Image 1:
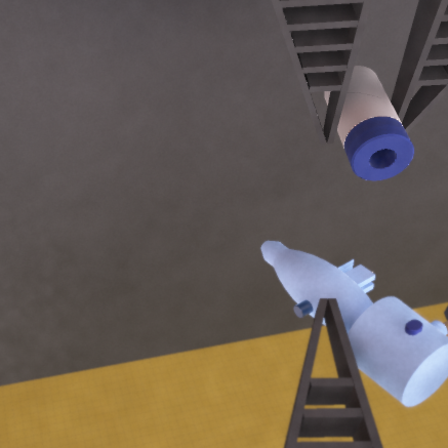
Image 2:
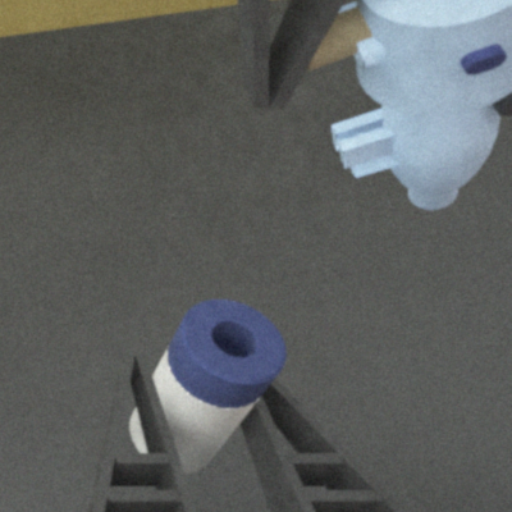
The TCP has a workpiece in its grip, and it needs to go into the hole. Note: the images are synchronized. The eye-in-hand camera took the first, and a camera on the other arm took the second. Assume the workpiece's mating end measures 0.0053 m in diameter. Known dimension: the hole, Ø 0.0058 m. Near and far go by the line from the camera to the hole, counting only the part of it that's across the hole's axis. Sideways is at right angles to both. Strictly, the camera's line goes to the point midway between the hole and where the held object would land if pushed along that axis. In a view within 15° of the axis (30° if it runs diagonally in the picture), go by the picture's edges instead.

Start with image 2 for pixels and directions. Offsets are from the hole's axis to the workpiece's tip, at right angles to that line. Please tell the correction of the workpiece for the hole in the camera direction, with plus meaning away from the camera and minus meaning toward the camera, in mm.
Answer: -29 mm

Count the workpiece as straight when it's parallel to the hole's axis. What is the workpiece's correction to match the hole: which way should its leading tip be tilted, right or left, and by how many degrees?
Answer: Left, 15.4 degrees

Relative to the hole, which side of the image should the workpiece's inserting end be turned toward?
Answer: Left

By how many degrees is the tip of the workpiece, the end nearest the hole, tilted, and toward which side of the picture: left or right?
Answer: 15.4° to the right

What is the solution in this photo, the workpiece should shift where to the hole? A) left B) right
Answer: A

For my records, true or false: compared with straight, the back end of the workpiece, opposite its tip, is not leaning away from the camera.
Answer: True

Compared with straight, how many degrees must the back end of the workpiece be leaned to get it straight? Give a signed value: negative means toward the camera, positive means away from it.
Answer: +28.6°
